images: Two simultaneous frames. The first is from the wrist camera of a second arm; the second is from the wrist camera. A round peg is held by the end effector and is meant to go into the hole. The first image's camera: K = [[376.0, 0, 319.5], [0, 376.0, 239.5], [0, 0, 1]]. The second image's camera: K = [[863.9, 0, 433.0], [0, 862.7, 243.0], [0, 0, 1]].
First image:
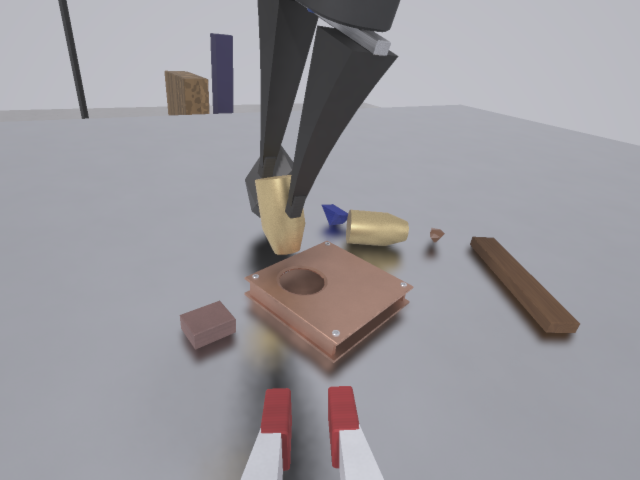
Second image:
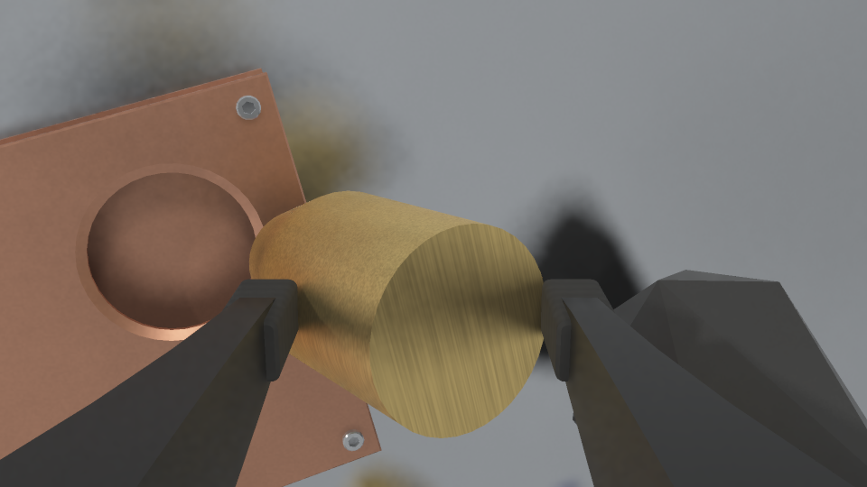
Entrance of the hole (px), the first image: [302, 279]
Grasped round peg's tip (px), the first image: [287, 250]
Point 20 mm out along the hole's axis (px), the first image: [304, 256]
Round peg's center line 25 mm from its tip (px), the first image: [282, 218]
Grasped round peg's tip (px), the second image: [295, 259]
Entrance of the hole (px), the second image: [173, 254]
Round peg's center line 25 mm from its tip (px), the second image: [360, 287]
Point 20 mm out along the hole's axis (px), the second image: [172, 282]
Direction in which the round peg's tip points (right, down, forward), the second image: [-0.57, -0.18, 0.80]
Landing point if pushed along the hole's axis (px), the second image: [288, 244]
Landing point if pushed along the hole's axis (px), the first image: [286, 263]

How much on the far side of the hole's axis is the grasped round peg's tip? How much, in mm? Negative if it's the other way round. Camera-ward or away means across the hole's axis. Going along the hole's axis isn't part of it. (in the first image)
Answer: 19.2

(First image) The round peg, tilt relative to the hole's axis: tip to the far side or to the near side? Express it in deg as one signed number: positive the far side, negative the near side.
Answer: -16

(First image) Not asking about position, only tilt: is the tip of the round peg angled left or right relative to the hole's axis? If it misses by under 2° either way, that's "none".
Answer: Right

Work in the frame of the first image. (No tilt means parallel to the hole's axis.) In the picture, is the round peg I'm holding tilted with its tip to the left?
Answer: No
